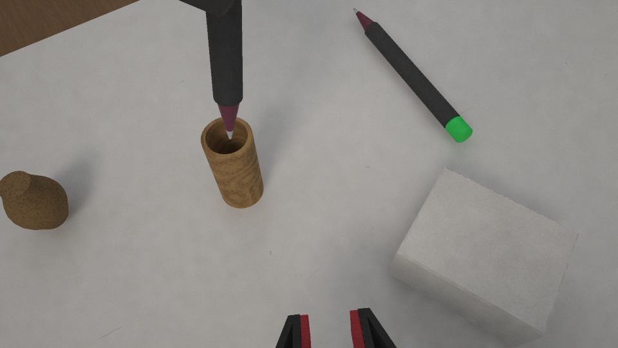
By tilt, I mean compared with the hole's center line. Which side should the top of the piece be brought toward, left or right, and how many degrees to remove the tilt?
Left, 9°
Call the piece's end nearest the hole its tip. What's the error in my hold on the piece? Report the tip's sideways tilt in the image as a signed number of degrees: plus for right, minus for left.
-9°
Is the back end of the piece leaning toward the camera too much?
No
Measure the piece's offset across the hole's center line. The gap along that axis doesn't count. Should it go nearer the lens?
No
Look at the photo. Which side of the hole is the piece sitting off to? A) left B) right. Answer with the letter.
B
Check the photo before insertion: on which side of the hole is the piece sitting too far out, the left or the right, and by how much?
The right, 1 mm
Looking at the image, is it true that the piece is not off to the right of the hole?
No
